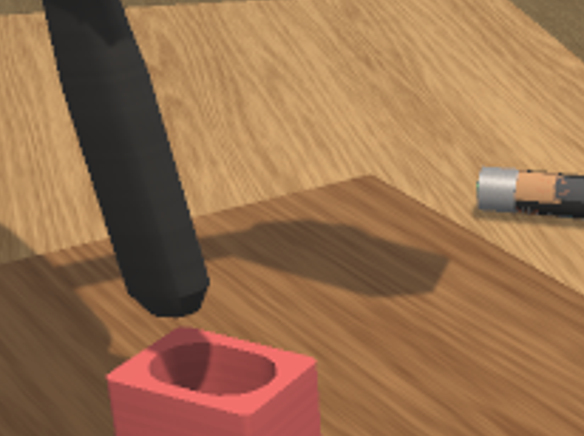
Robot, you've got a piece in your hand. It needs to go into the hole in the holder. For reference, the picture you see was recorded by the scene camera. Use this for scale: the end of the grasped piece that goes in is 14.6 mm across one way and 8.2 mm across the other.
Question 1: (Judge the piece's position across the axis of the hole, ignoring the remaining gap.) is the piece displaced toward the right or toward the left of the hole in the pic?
toward the left
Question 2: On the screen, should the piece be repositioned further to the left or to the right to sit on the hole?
It should be repositioned further to the right.
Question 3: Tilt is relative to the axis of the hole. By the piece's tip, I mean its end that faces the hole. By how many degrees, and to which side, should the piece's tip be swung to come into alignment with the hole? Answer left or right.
9 degrees, left
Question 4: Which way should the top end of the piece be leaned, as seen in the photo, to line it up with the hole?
Right
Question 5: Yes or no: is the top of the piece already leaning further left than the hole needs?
yes
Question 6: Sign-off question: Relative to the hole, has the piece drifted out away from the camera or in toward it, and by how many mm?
Out away from the camera, 4.0 mm
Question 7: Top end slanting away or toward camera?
away
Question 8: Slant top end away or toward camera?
toward
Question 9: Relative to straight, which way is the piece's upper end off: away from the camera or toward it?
Its upper end is off away from the camera.
